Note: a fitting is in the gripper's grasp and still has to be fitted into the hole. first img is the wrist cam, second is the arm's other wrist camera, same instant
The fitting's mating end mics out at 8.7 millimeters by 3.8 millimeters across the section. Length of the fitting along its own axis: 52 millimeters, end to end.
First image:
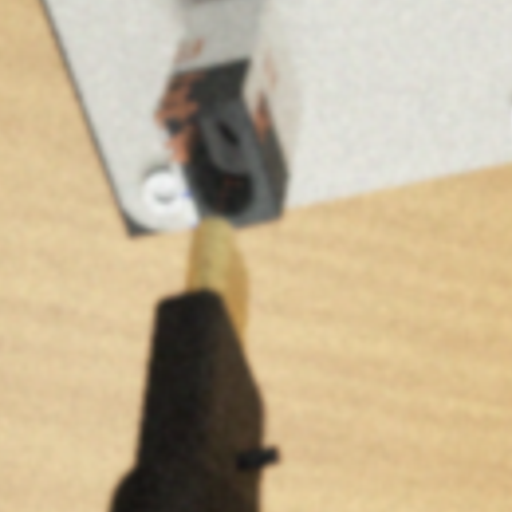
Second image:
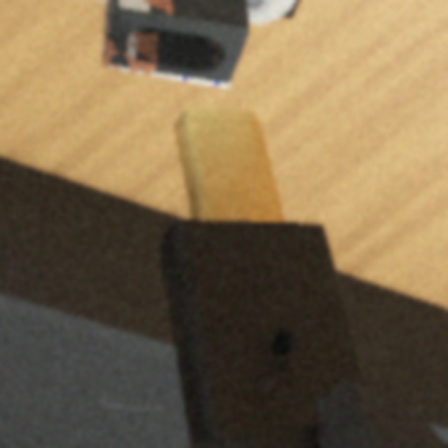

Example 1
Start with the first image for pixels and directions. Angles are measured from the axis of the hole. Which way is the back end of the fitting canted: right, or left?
It's canted right.
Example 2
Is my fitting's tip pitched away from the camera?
No.
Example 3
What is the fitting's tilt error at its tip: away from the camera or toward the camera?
The tip is off by 6° toward the camera.
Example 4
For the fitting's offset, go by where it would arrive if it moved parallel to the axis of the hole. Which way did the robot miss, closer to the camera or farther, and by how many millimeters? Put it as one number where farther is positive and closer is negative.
+3.7 mm
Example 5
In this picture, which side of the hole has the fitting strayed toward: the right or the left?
It has strayed toward the right.
